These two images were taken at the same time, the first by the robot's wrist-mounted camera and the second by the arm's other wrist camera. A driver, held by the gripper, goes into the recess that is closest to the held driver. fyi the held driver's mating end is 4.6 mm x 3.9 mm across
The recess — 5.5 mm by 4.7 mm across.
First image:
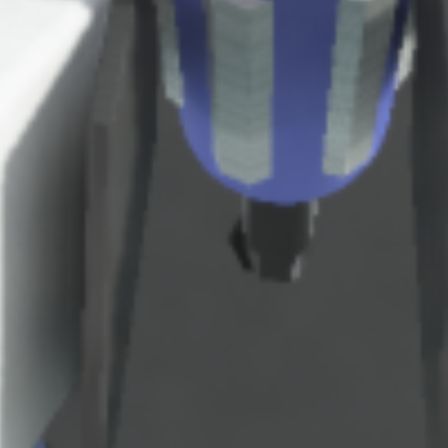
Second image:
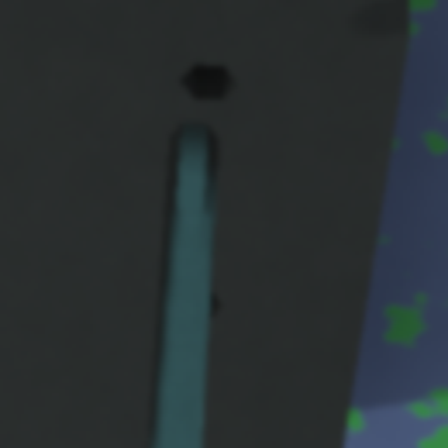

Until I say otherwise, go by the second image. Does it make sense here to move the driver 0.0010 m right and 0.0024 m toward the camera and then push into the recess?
No. That move goes the wrong way. Move the driver 0.0010 m right and 0.0024 m away from the camera. Then slide it straight in.
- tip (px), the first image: (278, 253)
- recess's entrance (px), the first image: (264, 239)
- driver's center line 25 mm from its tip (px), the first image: (280, 184)
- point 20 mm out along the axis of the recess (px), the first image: (265, 186)
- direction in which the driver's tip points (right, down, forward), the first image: [0.02, 0.33, 0.94]
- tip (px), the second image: (194, 135)
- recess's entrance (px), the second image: (208, 82)
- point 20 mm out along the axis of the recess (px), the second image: (197, 257)
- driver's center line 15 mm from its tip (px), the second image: (185, 270)
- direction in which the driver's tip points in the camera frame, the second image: [0.04, -0.90, 0.44]
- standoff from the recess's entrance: 0.0083 m
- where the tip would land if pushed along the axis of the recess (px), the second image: (199, 63)
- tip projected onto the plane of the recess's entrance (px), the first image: (277, 273)
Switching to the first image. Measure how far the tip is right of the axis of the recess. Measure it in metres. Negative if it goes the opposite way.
0.0009
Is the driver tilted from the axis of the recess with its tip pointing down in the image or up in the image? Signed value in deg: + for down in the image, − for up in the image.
0
